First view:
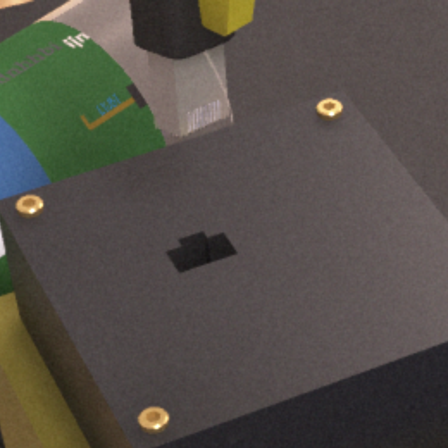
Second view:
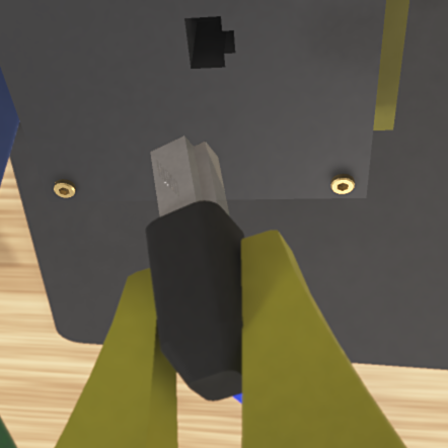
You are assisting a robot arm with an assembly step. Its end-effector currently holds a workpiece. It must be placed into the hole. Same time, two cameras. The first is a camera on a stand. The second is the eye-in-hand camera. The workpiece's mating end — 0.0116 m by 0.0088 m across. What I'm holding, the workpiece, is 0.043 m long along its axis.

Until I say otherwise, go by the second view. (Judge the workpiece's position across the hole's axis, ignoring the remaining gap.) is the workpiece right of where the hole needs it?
no
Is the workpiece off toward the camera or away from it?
away
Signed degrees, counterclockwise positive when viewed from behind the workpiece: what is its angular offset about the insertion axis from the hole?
+21.3
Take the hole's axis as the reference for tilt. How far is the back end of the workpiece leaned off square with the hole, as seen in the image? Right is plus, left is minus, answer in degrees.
13.1°
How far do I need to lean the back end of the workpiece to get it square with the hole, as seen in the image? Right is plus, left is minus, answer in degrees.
-13.1°
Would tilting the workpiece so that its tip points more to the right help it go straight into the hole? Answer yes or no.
yes
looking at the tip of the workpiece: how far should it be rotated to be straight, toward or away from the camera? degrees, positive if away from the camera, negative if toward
+3.3°
